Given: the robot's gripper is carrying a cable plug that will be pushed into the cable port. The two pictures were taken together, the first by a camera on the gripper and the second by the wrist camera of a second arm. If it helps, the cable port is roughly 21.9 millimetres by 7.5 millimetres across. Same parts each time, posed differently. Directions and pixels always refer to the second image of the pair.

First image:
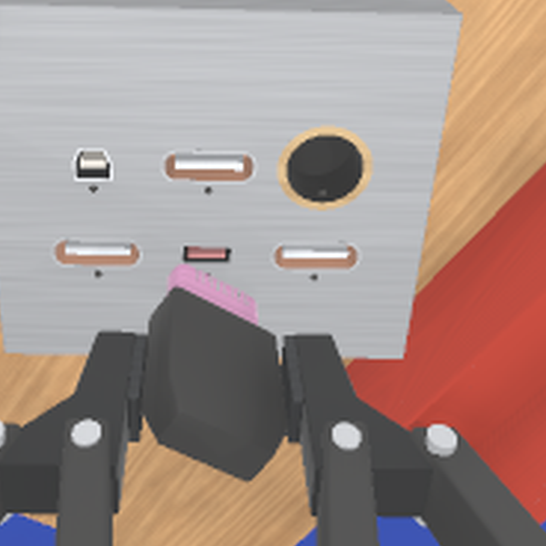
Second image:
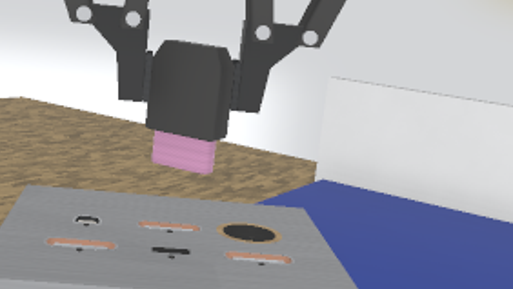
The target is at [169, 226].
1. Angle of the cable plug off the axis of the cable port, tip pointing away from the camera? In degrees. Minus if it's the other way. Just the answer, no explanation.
0
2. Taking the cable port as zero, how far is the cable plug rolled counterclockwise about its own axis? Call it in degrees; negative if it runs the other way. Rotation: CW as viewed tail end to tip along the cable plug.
-31
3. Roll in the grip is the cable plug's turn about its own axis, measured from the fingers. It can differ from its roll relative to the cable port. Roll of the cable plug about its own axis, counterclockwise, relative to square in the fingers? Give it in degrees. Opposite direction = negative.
-31
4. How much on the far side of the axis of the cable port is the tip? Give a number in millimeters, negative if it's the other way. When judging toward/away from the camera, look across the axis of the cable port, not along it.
-17.1
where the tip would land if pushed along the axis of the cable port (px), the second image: [173, 241]

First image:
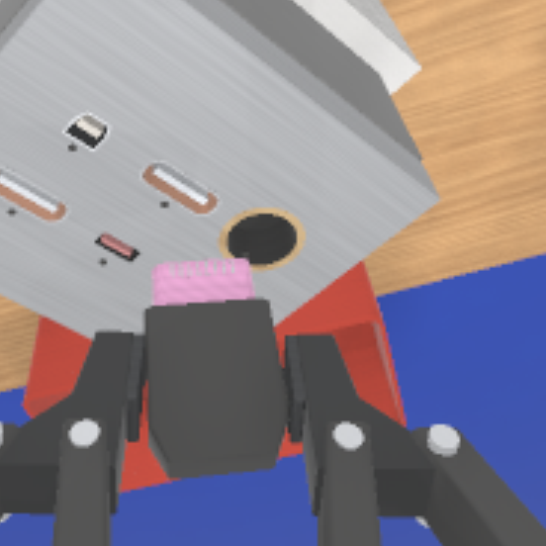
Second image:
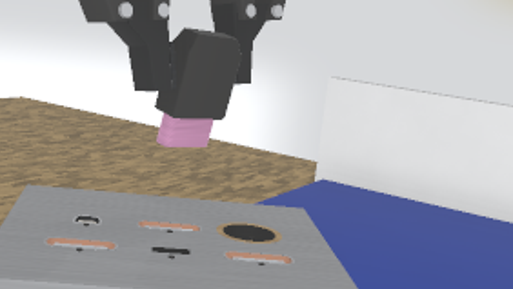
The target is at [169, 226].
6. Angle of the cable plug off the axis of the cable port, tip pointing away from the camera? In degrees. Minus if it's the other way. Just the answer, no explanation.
4
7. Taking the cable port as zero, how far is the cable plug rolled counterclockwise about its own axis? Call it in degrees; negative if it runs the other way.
40
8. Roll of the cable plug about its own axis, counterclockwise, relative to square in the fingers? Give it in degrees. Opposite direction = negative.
-1
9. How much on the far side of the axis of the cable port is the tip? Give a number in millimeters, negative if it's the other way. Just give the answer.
4.0
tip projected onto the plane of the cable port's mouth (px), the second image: [173, 223]
